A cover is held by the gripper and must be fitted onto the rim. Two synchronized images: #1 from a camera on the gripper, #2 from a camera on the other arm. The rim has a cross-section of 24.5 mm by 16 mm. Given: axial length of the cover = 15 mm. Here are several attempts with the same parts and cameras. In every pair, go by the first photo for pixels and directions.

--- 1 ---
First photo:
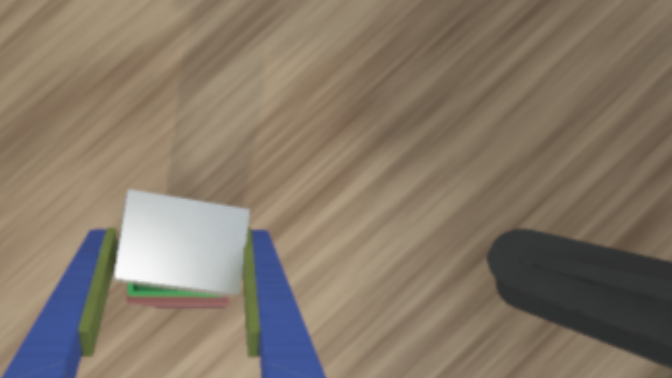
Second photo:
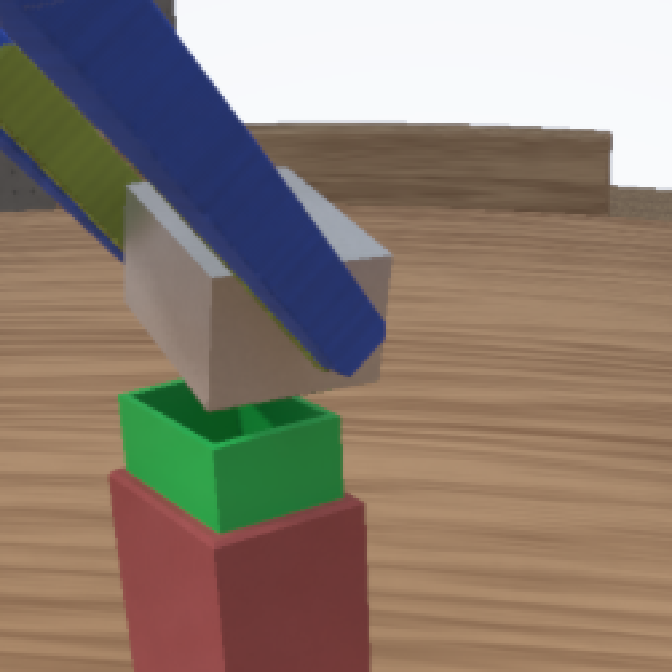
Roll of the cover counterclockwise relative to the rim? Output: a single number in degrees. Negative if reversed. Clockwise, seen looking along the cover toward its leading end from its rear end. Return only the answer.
-7
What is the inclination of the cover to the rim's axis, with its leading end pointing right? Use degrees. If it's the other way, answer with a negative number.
-12
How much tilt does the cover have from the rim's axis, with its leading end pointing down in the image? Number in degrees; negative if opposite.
0
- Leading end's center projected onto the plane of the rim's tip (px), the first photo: (176, 252)

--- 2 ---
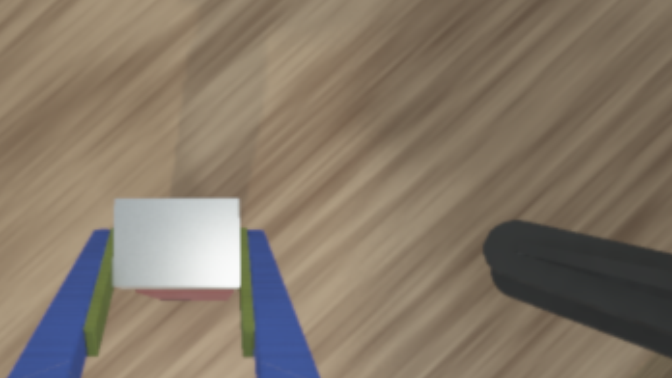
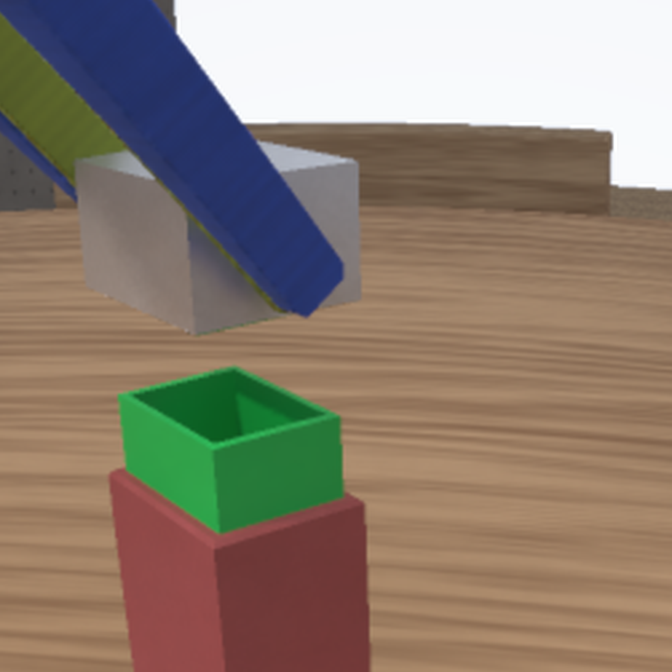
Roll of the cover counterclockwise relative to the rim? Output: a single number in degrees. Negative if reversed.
0
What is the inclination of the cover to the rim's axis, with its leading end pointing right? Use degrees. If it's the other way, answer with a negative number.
0
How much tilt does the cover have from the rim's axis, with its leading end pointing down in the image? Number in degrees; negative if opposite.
0
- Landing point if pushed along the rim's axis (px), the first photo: (182, 254)
